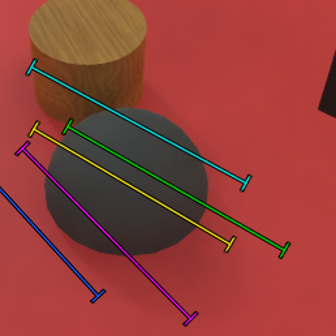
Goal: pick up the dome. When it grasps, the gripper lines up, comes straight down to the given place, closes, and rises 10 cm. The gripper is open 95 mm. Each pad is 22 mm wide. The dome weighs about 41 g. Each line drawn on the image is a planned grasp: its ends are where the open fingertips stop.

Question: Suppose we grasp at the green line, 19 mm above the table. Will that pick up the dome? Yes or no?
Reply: No
